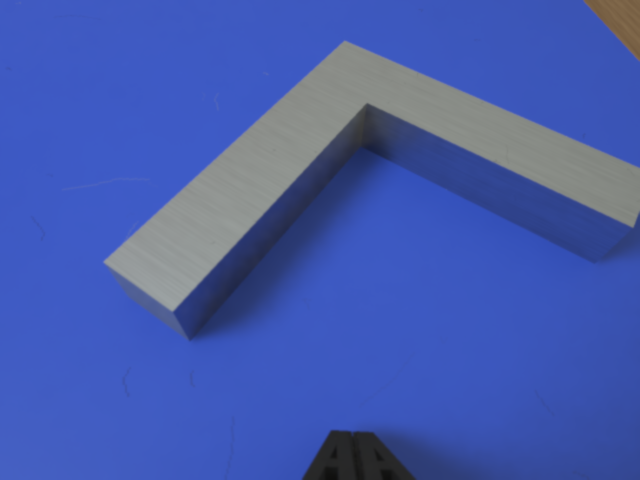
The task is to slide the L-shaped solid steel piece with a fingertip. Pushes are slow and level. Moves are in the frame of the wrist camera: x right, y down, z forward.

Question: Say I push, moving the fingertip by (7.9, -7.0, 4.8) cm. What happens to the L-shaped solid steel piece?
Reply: It slides, and turns counterclockwise by about 20° (seen from above).

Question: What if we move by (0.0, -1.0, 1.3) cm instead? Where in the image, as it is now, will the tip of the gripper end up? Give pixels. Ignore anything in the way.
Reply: (348, 385)
